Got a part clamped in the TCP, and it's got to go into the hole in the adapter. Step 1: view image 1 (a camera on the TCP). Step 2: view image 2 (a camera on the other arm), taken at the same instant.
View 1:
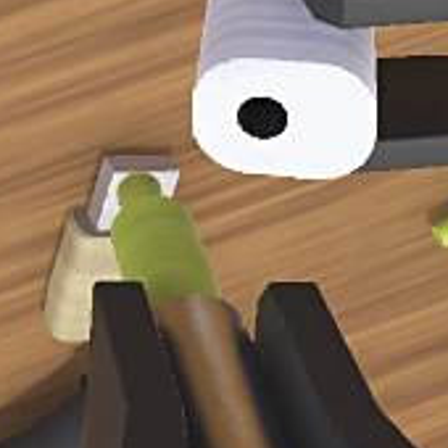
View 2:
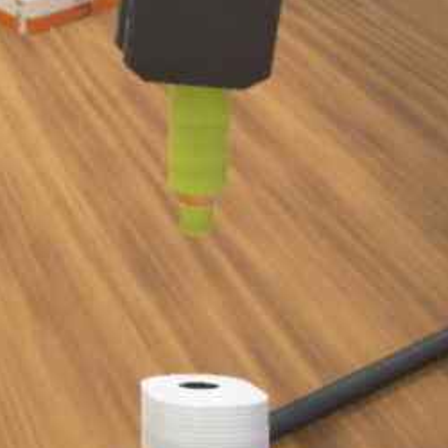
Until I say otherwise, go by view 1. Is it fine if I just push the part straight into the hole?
No. Swing the part's rear end 17° left, pivoting on its tip. Shift the part 11 mm right and 1 mm farther from the camera. Then guide it straight in.
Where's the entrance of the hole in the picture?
x=262, y=117
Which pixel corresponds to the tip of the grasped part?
x=138, y=189
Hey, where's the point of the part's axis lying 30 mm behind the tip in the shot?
x=213, y=414
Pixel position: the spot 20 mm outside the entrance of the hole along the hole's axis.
x=253, y=230
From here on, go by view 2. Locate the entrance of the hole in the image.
x=198, y=385
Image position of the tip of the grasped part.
x=196, y=230
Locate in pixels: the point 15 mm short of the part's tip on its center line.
x=199, y=122
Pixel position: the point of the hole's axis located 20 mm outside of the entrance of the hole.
x=196, y=224
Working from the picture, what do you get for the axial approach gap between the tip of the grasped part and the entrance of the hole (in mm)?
19 mm
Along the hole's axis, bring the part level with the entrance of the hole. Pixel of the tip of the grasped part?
x=198, y=370
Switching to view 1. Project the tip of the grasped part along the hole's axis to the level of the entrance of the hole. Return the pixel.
x=157, y=89
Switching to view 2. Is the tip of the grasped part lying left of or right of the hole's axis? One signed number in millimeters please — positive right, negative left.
0
